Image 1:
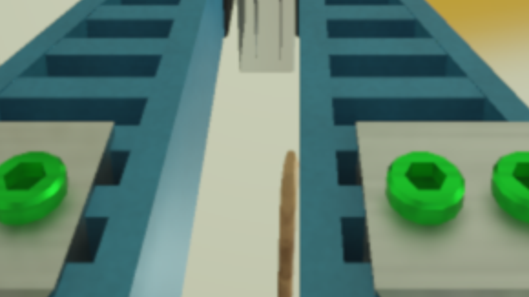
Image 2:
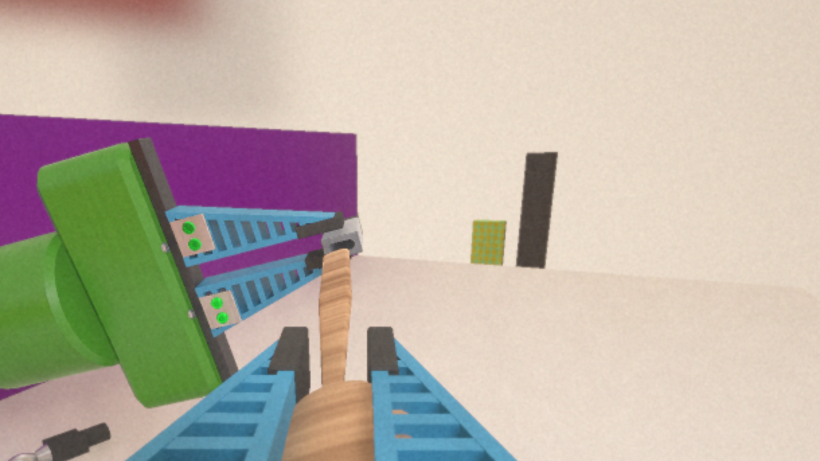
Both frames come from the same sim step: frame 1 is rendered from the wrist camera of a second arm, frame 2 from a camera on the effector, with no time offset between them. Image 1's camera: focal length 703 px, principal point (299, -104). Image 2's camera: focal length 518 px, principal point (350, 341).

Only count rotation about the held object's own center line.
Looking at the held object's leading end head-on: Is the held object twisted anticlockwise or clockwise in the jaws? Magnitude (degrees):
18° clockwise

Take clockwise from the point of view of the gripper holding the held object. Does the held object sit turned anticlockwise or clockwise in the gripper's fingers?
anticlockwise
